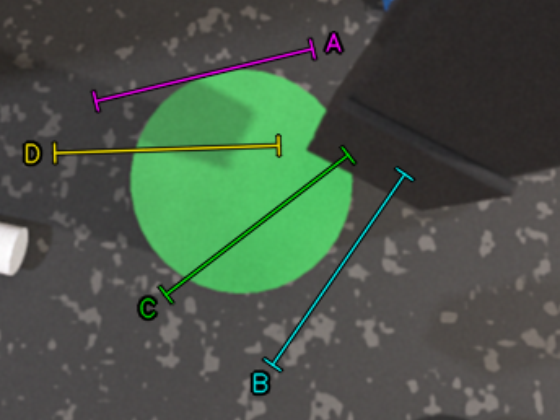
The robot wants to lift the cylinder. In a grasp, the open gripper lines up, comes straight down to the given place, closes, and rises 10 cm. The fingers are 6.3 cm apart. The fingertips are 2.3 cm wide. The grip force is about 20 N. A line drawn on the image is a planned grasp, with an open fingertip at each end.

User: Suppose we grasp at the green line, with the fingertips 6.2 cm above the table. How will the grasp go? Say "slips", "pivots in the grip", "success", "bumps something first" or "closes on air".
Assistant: success
